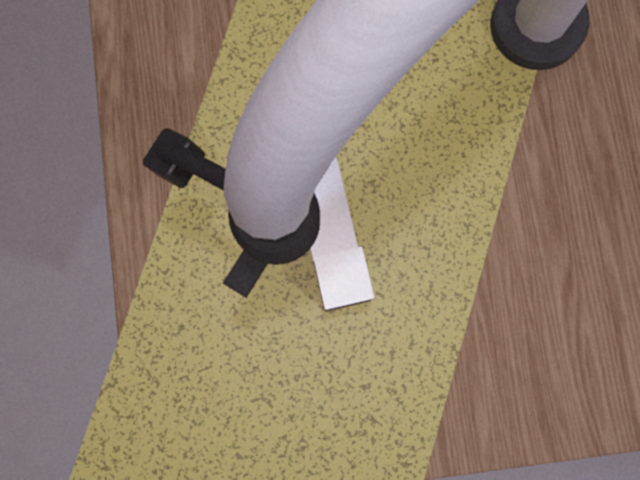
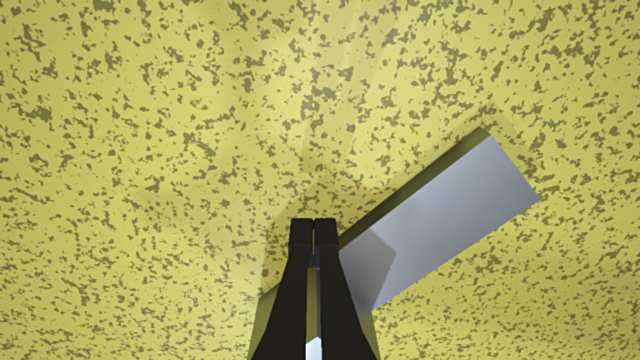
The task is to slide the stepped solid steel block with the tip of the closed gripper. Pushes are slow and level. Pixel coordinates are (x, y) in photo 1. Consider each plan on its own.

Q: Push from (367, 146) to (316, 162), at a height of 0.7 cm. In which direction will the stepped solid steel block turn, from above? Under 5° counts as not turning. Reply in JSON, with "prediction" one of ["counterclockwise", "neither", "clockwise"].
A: {"prediction": "counterclockwise"}

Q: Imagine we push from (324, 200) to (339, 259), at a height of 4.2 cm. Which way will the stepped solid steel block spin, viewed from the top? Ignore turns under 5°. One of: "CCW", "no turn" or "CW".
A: no turn

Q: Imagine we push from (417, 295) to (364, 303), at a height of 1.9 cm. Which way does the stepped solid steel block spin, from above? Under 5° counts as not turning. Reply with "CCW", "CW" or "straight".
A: CW

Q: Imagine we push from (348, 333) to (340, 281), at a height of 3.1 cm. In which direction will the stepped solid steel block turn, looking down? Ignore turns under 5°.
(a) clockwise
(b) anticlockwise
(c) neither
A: c

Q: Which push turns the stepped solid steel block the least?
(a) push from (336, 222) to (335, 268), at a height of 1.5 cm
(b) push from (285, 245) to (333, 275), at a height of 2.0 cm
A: (a)

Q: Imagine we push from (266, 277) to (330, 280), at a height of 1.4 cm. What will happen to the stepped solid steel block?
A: It slides, and turns counterclockwise by about 15° (seen from above).

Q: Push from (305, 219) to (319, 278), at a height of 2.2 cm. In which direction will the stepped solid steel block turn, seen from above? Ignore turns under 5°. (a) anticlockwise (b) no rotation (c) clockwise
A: a

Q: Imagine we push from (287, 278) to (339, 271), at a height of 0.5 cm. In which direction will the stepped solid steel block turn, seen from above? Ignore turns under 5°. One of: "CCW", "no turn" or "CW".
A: CCW

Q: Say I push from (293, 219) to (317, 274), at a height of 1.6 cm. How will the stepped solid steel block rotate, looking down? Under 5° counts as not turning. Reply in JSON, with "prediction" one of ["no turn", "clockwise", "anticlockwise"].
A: {"prediction": "anticlockwise"}
